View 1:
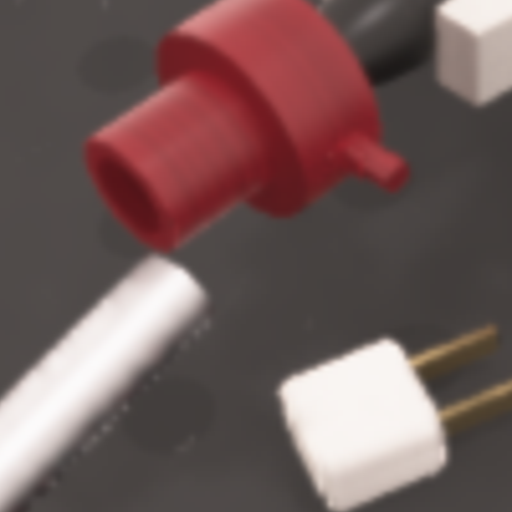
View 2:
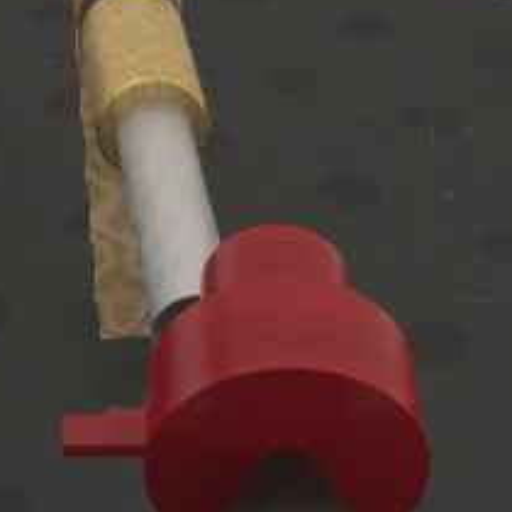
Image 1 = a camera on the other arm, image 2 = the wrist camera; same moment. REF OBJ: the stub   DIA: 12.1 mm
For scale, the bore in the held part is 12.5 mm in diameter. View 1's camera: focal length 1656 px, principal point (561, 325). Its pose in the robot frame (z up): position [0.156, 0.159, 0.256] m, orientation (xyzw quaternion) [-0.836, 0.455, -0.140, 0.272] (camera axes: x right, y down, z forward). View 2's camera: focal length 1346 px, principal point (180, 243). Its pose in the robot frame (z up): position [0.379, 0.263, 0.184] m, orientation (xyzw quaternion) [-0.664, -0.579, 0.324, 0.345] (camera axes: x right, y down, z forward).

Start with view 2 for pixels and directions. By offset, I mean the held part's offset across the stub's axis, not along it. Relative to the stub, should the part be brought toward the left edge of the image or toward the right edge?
It should be brought toward the left edge.
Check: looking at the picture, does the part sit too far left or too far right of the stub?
Too far right
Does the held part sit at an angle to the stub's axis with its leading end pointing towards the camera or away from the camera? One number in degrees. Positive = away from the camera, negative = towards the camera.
-2
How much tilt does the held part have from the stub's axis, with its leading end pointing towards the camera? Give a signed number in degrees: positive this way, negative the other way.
+2
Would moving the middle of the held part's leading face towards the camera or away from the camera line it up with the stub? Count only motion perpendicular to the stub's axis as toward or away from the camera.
away
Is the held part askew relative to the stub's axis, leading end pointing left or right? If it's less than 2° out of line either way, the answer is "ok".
right
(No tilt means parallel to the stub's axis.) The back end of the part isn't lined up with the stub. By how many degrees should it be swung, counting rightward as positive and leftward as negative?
+8°
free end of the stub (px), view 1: (178, 289)
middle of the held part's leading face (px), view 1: (128, 196)
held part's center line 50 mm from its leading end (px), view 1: (392, 16)
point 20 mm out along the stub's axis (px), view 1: (271, 194)
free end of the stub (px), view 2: (196, 332)
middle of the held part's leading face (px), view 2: (274, 282)
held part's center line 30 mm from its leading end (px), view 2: (285, 457)
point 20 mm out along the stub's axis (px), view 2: (218, 433)
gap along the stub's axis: 3.8 mm
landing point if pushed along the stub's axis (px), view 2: (268, 265)
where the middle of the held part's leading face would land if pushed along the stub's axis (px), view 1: (109, 215)
